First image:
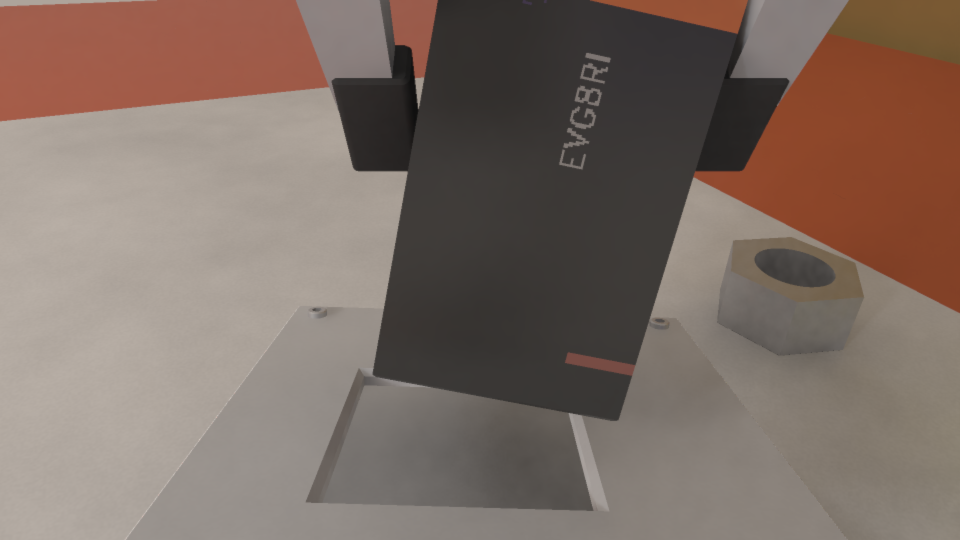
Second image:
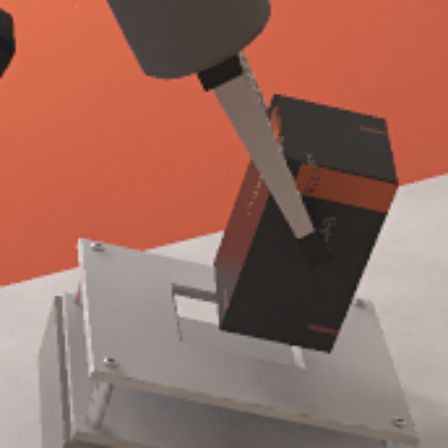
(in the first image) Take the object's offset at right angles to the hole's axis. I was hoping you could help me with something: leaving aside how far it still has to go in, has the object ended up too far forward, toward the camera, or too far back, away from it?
back
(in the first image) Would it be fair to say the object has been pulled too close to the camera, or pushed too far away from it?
pushed
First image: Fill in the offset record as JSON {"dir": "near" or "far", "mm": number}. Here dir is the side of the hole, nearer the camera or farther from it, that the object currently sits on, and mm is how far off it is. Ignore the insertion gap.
{"dir": "far", "mm": 7.1}
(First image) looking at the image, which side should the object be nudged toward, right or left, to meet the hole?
left
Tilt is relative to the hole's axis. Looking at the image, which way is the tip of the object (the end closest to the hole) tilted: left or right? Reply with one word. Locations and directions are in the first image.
left
